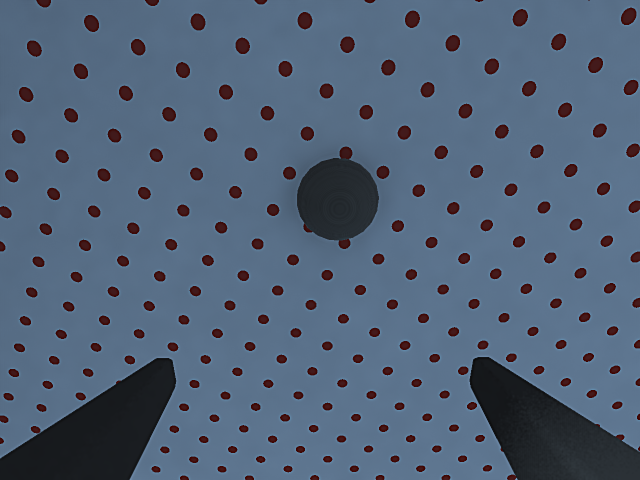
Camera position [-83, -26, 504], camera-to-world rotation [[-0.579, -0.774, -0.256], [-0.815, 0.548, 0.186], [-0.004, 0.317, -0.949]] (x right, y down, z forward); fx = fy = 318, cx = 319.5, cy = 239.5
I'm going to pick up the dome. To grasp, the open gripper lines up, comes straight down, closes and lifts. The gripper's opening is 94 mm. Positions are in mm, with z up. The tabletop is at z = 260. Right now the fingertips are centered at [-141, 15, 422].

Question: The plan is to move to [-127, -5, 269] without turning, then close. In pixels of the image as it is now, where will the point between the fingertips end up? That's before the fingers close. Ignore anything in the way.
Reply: [333, 201]

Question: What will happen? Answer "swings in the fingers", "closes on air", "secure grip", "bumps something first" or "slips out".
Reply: secure grip

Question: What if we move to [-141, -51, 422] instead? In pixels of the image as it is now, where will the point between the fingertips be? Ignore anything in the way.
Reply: [517, 257]

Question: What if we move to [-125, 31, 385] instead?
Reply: [269, 302]
